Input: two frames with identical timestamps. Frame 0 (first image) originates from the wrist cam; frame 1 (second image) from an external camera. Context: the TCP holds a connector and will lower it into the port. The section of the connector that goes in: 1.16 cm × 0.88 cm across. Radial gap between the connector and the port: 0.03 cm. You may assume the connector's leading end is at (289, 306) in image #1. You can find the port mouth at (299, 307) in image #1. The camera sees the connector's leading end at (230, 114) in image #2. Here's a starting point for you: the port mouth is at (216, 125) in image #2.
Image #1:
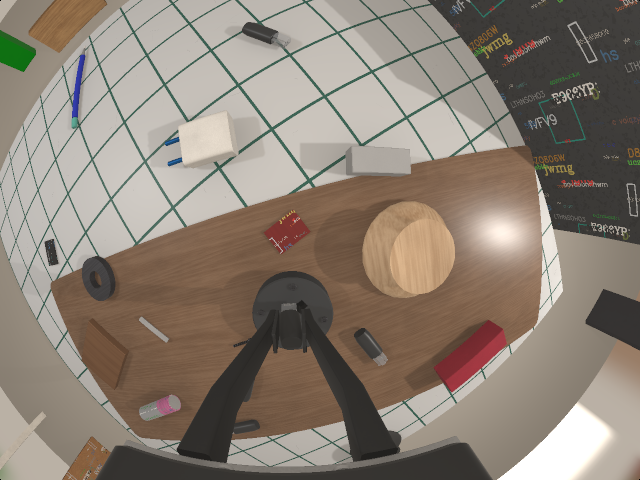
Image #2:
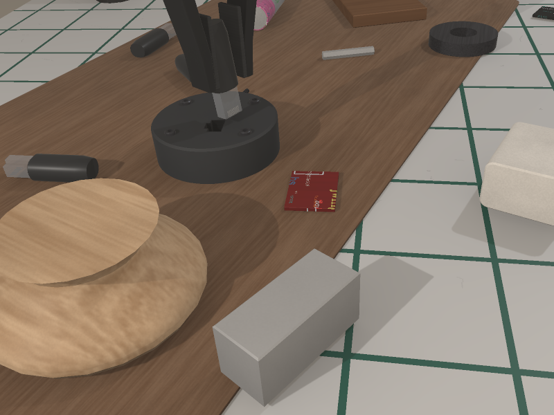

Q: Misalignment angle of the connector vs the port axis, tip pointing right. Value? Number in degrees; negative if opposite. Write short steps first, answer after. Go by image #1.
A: Tip at (289, 306)
30 mm back along its center line: (290, 327)
If it were straight, that would be at (288, 323)
The difference has a component of 1.7 px right
At about 1.43 px/mm, that's 1.7 / 1.43 = 1.2 mm
Its tail end leans asin(1.2 / 30) = 2° that way, so its tip points left
Final answer: -2

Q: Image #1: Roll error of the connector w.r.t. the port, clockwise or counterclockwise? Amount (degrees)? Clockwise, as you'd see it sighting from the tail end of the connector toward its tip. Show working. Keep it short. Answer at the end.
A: Across its tip, its midline runs from (281, 307) to (296, 306)
Matched to the port, that would run from (283, 310) to (294, 302)
So it's rolled about 39° clockwise
Final answer: 39° clockwise

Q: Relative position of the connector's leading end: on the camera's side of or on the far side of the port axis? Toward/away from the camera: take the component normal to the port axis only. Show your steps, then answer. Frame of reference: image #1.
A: Image #1: tip at (289, 306), port at (299, 307)
Image #2: tip at (230, 114), port at (216, 125)
Let g be the gap along the axis, d the offset away from image #1's camera, and s the offset to the right in image #1
s ≈ -8.2 mm
In image #1 it looks -0.9 mm out along the axis: 0.4 g + 0.91 d + 0.04 s = -0.9
In image #2 it looks 5.1 mm out along the axis: 0.89 g + 0.38 d - 0.26 s = 5.1
Solving: g = 4.4 mm, d = -2.6 mm
Final answer: camera's side

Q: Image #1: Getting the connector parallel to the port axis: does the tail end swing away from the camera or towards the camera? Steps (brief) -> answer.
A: Tip at (289, 306)
30 mm back along its center line: (290, 327)
If it were straight, that would be at (288, 323)
The difference has a component of 3.8 px away from the camera
At about 1.24 px/mm, that's 3.8 / 1.24 = 3.1 mm
Its tail end leans asin(3.1 / 30) = 6° that way, so its tip points towards the camera
Final answer: towards

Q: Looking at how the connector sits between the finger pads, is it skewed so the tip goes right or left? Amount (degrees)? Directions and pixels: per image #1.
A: 3° left
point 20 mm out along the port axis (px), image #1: (299, 318)
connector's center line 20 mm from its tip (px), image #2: (222, 78)
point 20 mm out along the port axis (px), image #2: (211, 90)
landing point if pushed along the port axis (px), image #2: (231, 121)
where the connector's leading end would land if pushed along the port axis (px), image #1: (289, 304)
